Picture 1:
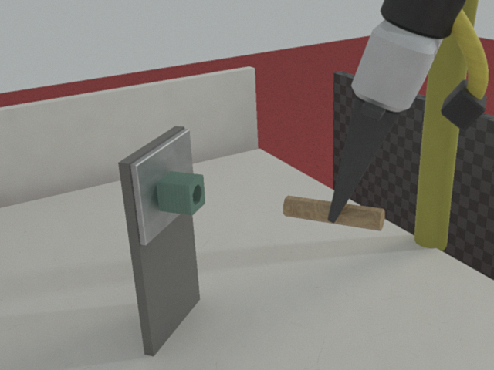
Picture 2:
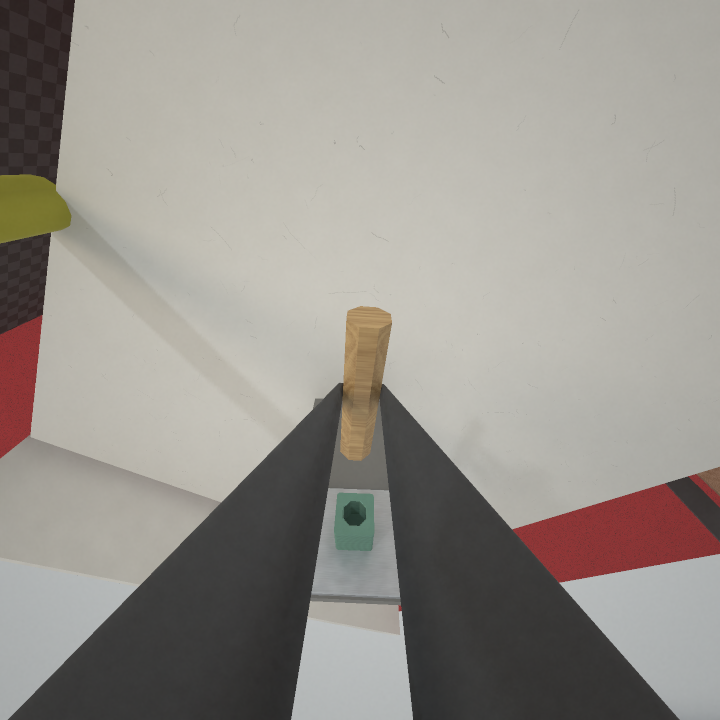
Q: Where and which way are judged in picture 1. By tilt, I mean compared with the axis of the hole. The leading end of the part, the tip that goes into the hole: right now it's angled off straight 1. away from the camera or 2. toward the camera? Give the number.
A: 1

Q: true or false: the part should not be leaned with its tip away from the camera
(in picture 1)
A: true

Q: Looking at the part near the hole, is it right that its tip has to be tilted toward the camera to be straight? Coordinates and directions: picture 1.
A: Yes
